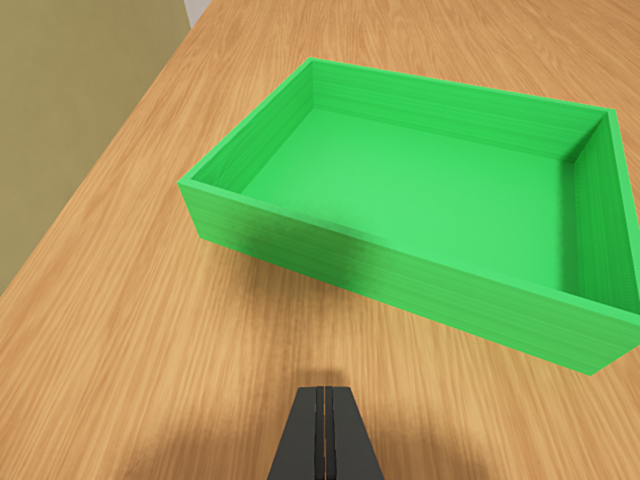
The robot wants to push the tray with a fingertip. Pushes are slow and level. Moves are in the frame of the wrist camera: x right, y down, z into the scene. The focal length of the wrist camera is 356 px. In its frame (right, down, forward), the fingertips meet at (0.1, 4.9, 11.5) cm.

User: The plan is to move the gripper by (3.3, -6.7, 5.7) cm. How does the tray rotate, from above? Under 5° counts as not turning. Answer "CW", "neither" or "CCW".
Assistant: neither

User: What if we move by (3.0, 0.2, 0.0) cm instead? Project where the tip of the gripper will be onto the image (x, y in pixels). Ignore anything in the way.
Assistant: (417, 398)

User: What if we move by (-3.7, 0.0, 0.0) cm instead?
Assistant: (210, 392)

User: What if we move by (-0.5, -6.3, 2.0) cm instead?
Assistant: (309, 204)

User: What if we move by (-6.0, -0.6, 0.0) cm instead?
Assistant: (138, 374)

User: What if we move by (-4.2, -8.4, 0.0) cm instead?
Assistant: (194, 133)
